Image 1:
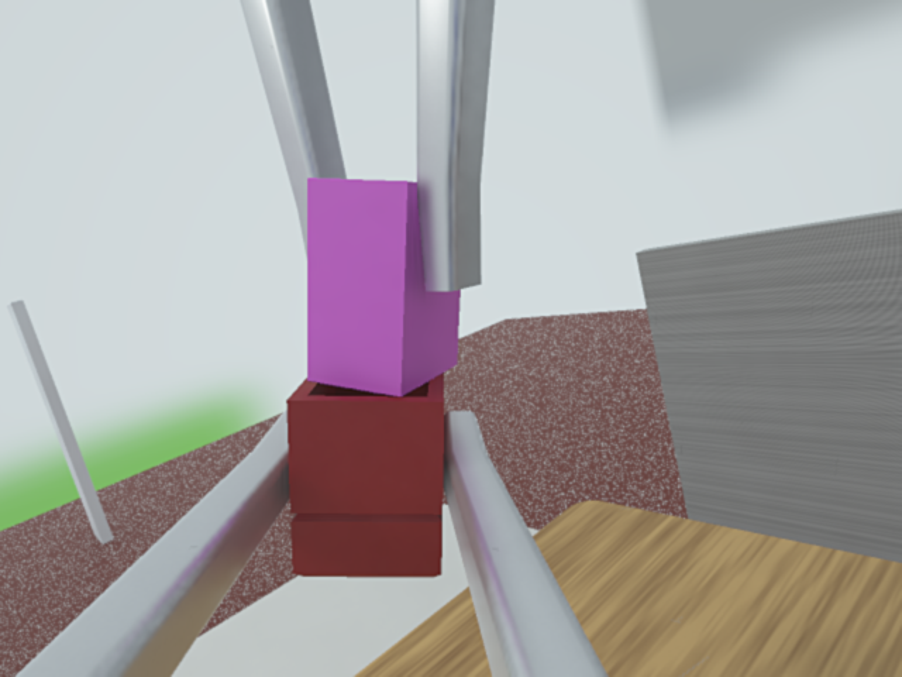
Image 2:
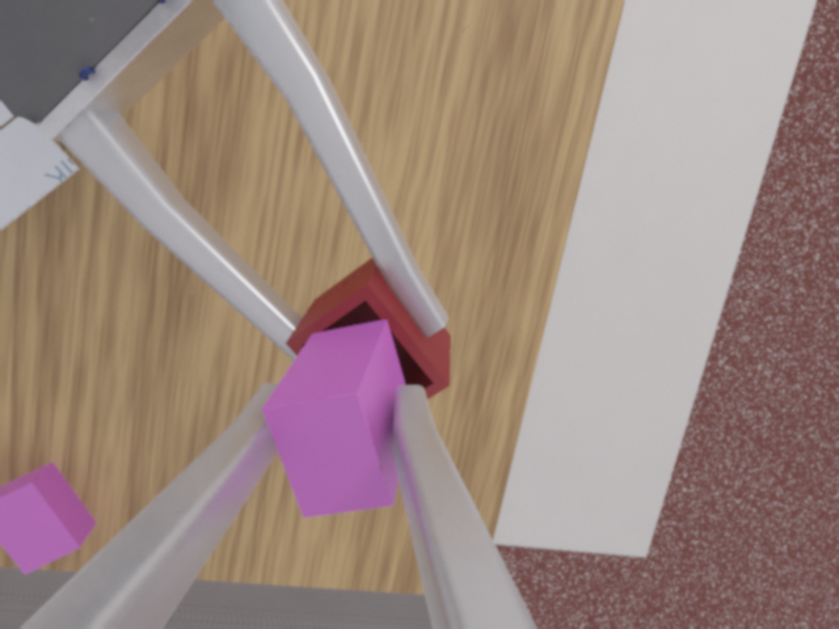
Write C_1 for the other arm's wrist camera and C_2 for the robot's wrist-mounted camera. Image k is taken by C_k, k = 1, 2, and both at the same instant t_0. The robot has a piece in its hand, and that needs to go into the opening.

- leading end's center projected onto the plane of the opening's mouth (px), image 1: [387, 375]
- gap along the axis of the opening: 0.8 mm

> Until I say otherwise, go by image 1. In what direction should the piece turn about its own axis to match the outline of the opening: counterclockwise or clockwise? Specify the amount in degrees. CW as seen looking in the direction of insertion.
23 degrees counterclockwise
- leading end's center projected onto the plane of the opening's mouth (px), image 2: [364, 372]

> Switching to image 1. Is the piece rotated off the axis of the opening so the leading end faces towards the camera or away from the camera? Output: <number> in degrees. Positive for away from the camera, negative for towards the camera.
2
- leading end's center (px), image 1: [387, 372]
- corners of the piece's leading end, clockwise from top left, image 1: [307, 381], [376, 353], [457, 365], [400, 397]

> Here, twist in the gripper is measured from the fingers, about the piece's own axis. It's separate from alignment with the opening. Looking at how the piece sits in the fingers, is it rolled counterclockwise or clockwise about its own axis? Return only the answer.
counterclockwise
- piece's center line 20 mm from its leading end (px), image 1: [389, 291]
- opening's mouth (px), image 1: [376, 376]
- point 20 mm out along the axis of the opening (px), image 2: [357, 396]

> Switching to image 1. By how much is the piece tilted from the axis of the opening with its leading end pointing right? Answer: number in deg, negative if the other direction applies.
-2

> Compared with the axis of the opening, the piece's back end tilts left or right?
right

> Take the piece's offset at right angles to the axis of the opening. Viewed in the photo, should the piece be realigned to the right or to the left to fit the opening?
Left

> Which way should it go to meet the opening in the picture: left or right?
Left
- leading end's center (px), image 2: [363, 373]
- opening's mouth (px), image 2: [368, 364]
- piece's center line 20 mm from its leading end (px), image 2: [350, 405]
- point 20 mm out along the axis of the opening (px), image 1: [375, 294]

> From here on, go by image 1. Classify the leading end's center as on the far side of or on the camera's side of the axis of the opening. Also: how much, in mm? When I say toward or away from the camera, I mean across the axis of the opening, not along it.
1.0 mm to the far side

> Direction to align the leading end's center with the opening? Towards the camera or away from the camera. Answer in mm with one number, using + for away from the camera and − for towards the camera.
-1.0
